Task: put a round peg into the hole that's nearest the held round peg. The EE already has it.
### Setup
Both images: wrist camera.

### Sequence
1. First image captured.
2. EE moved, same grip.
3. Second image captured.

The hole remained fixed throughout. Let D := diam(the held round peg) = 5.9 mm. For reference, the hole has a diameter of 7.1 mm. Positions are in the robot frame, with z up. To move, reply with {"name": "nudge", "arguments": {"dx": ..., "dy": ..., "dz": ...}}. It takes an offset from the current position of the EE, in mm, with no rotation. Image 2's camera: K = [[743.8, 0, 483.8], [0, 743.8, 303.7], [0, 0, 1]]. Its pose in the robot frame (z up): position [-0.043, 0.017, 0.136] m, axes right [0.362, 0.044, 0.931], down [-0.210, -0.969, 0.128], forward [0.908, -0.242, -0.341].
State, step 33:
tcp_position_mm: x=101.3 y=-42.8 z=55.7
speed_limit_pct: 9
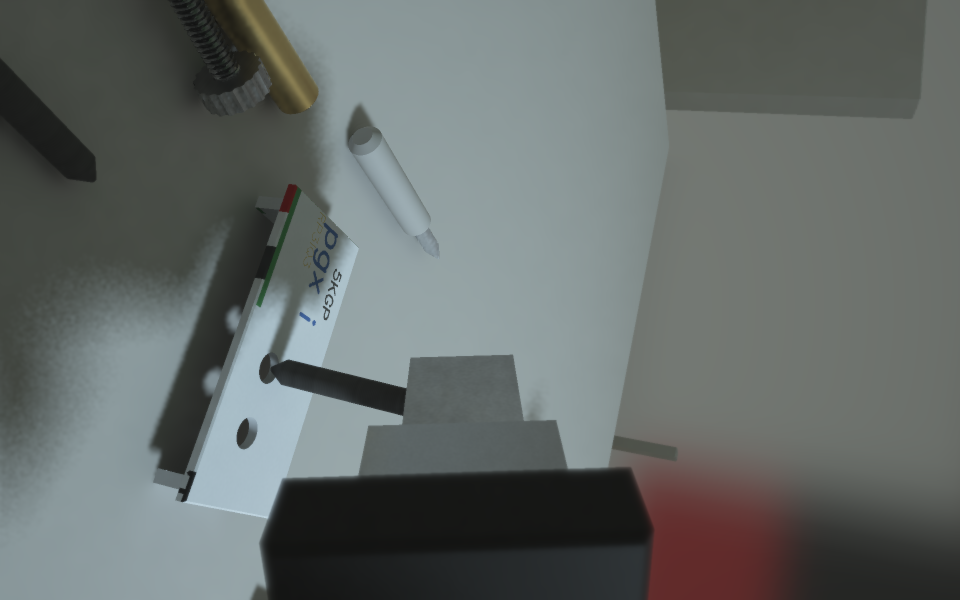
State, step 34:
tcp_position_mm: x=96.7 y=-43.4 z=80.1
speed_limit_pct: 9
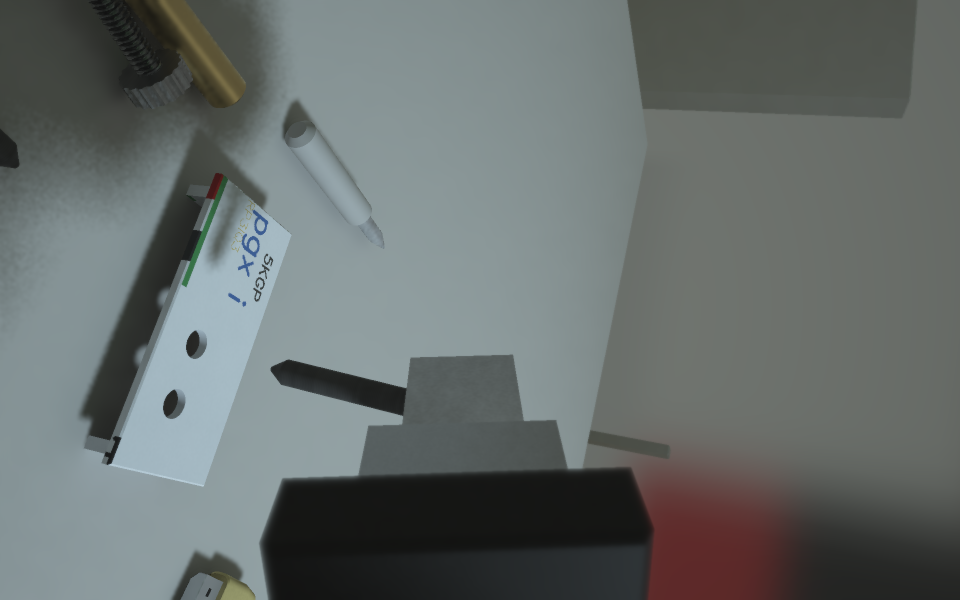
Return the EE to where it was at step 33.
{"name": "nudge", "arguments": {"dx": 4.6, "dy": 0.6, "dz": -24.4}}
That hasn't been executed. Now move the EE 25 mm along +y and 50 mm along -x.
{"name": "nudge", "arguments": {"dx": -50.0, "dy": 25.0, "dz": 0.0}}
